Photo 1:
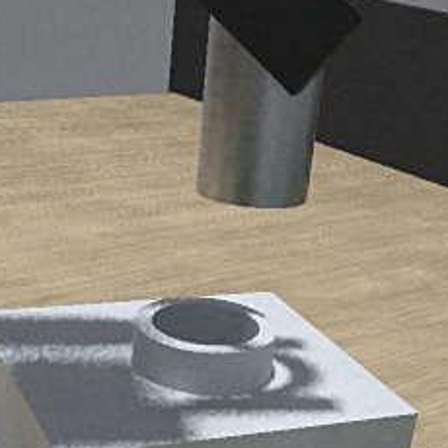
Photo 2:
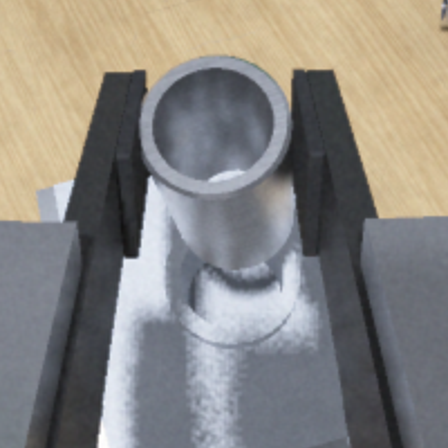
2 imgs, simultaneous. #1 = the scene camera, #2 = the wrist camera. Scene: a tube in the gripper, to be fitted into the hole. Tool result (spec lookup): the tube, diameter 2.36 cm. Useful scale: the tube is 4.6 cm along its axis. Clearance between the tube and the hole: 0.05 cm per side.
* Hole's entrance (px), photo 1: (205, 323)
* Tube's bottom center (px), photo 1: (251, 194)
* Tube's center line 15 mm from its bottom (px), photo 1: (259, 121)
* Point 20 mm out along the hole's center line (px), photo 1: (214, 237)
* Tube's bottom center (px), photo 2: (235, 213)
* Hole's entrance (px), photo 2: (231, 276)
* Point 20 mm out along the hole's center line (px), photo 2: (229, 256)
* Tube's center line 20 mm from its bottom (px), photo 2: (227, 180)
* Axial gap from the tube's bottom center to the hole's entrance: 30.3 mm
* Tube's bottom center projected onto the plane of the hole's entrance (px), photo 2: (238, 249)
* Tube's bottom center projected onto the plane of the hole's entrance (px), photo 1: (235, 327)
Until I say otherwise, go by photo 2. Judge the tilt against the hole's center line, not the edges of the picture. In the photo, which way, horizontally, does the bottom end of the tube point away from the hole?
Right
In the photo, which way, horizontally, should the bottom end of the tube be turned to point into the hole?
Left
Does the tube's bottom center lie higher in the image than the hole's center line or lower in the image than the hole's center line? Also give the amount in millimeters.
6.6 mm higher
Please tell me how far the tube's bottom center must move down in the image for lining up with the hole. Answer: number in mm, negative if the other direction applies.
6.6
